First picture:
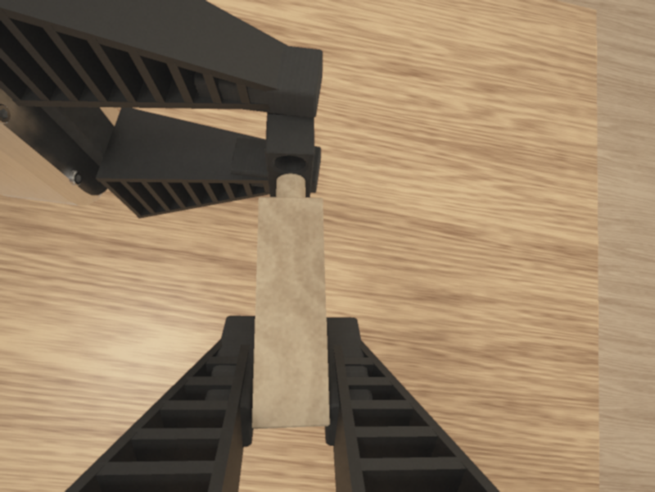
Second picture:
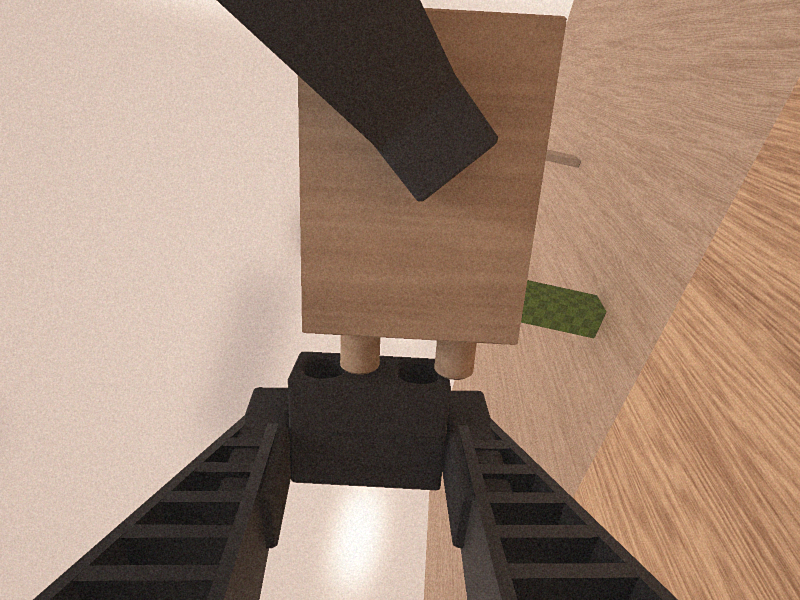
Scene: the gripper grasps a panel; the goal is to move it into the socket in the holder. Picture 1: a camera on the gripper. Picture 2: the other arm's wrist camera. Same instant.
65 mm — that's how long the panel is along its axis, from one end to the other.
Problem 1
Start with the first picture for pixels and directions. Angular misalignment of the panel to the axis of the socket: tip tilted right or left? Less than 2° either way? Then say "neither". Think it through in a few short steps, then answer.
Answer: Tip at [290, 194]
50 mm back along its center line: [291, 360]
If it were straight, that would be at [287, 360]
The difference has a component of 3.4 px right
At about 3.68 px/mm, that's 3.4 / 3.68 = 0.9 mm
Its back end leans asin(0.9 / 50) = 1° that way, so its tip points left
=> neither

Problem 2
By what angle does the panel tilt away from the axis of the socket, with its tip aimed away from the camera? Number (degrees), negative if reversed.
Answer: 0

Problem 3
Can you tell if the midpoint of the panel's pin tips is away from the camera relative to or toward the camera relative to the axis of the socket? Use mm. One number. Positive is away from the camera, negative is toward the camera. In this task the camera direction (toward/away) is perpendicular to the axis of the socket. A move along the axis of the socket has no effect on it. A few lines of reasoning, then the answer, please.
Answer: The first picture: tip at [290, 194], socket at [290, 182]
The second picture: tip at [406, 369], socket at [371, 368]
Let g be the gap along the axis, d the offset away from the first picture's camera, and s the offset to the right in the first picture
s ≈ 0.3 mm
In the first picture it looks 3.6 mm out along the axis: 0.88 g + 0.47 d = 3.6
In the second picture it looks 7.4 mm across the axis (right is positive): 1.0 d + 0.07 s = 7.4
Solving: g = 0.1 mm, d = 7.4 mm
=> 7.4
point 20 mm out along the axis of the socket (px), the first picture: [288, 246]
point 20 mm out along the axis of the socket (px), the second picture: [374, 278]
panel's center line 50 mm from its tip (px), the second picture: [423, 115]
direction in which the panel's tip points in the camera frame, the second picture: [-0.05, 0.94, 0.34]
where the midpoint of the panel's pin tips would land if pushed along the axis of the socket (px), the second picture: [406, 369]
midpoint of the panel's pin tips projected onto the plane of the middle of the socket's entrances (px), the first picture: [290, 194]
